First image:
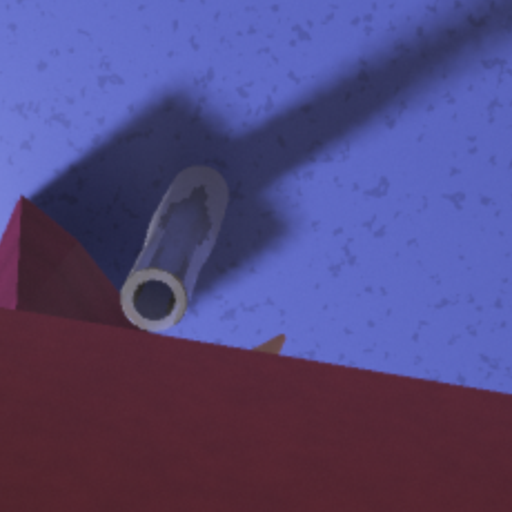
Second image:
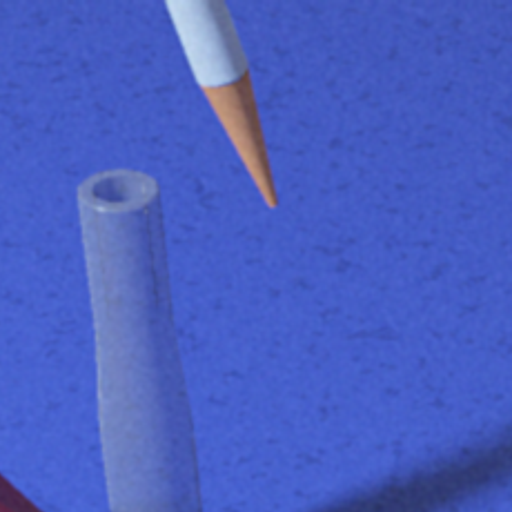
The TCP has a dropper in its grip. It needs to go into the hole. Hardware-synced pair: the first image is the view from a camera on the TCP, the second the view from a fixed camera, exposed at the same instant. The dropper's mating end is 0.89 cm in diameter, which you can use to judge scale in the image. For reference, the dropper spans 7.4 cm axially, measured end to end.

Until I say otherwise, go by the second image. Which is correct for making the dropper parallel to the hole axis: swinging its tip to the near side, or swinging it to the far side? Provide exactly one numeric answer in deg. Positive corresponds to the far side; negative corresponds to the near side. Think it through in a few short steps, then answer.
If it were straight, the dropper would be seen about 59° from end-on
It's seen about 63° from end-on
Its rear end leans 63 - 59 = 4° to the far side, so its tip points to the near side
=> 4
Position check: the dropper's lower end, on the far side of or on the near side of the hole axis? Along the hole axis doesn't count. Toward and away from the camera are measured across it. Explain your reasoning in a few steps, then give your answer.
The second image: tip at (274, 204), hole at (118, 189)
The first image: tip at (282, 337), hole at (154, 300)
Let g be the gap along the axis, d the offset away from the second image's camera, and s the offset to the right in the second image
s ≈ 27.8 mm
In the second image it looks -4.6 mm out along the axis: 0.86 g + 0.5 d - 0.02 s = -4.6
In the first image it looks -3.5 mm out along the axis: 0.36 g - 0.84 d - 0.4 s = -3.5
Solving: g = 0.5 mm, d = -8.9 mm
=> near side
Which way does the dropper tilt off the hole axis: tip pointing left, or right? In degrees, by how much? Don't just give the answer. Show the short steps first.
Tip at (274, 204)
30 mm back along its center line: (217, 57)
If it were straight, that would be at (262, 53)
The difference has a component of 45.5 px left
At about 5.75 px/mm, that's 45.5 / 5.75 = 7.9 mm
Its rear end leans asin(7.9 / 30) = 15° that way, so its tip points right
=> 15 degrees right
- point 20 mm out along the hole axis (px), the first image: (139, 333)
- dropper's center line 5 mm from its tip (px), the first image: (275, 344)
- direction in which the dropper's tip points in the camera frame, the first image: [0.34, -0.17, 0.92]
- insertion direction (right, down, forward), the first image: [0.08, -0.22, 0.97]
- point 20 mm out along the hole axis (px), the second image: (106, 89)
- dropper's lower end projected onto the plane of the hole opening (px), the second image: (274, 206)
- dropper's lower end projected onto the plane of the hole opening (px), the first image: (282, 336)
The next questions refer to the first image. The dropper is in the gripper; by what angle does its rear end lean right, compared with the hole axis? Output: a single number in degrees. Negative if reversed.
-16
